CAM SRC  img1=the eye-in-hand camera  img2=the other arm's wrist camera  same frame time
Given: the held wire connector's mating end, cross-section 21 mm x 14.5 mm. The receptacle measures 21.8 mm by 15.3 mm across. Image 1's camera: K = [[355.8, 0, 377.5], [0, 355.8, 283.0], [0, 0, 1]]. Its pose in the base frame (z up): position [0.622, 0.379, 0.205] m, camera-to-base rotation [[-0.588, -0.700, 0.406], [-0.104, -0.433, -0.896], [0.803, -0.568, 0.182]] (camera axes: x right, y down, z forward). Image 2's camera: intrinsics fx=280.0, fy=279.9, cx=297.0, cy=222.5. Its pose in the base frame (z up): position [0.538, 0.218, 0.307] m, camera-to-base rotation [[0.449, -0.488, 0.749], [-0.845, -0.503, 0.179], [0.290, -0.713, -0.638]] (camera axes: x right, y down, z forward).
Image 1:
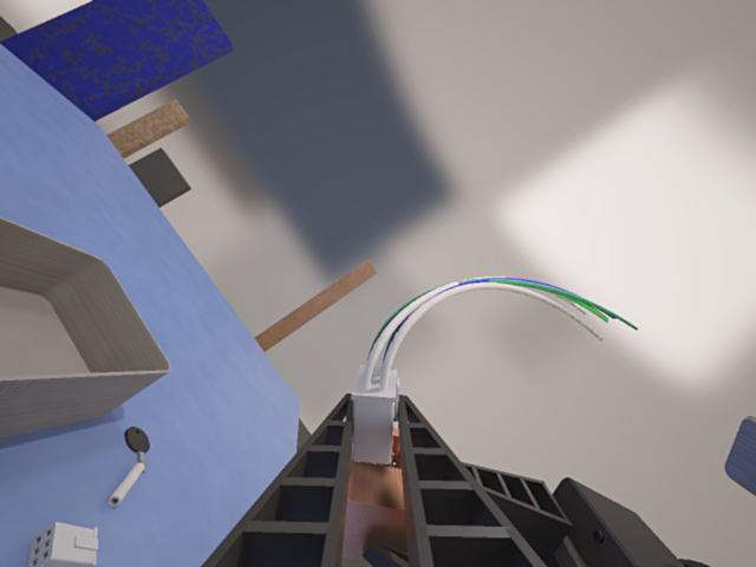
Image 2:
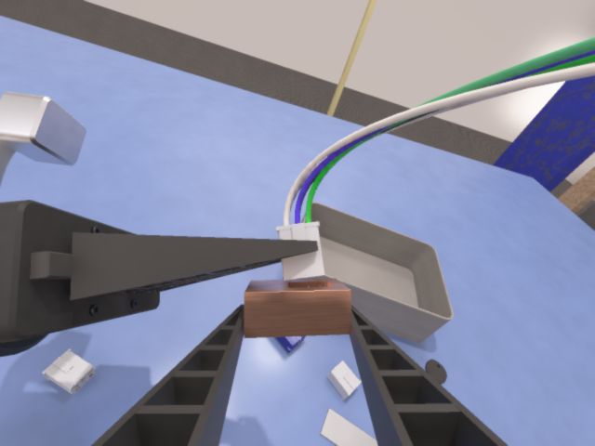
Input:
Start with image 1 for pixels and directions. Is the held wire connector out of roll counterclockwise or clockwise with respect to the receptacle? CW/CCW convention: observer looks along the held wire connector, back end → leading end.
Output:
clockwise
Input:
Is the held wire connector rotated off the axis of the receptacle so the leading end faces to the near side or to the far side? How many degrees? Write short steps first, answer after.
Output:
If it were straight, the held wire connector would be seen about 59° from end-on
It's seen about 52° from end-on
Its back end leans 59 - 52 = 7° to the near side, so its leading end points to the far side
Answer: far side, 7°
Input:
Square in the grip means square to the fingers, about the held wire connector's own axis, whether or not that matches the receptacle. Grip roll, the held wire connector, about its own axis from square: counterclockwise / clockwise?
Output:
clockwise
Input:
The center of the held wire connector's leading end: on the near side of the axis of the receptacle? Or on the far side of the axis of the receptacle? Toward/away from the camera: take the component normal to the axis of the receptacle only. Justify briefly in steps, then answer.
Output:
Image 1: leading end at (373,444), receptacle at (386,449)
Image 2: leading end at (304,278), receptacle at (308,284)
Let g be the gap along the axis, d the offset away from image 1's camera, and s the offset to the right in image 1
s ≈ -5.3 mm
In image 1 it looks 0.5 mm out along the axis: 0.85 g + 0.53 d + 0.01 s = 0.5
In image 2 it looks -2.5 mm across the axis (right is positive): 1.0 d - 0.03 s = -2.5
Solving: g = 2.3 mm, d = -2.7 mm
Answer: near side
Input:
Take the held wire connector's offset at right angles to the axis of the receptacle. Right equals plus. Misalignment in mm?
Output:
-5.3 mm
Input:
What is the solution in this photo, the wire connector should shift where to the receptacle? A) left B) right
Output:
B
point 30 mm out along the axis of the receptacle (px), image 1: (402,378)
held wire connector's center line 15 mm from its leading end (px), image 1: (375,410)
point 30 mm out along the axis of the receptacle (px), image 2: (308,225)
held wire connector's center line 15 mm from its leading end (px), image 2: (300,249)
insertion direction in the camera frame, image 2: [0.01, 1.00, -0.03]
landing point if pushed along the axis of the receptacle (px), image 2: (304,282)
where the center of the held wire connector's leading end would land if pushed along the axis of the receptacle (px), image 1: (372,449)
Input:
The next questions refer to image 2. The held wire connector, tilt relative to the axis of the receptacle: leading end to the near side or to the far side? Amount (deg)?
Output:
near side, 9°
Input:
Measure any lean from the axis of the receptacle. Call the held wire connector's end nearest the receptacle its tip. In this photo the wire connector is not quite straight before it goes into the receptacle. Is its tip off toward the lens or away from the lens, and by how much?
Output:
Toward the lens, 9°
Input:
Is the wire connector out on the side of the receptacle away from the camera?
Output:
Yes
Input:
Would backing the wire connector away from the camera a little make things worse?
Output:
Yes
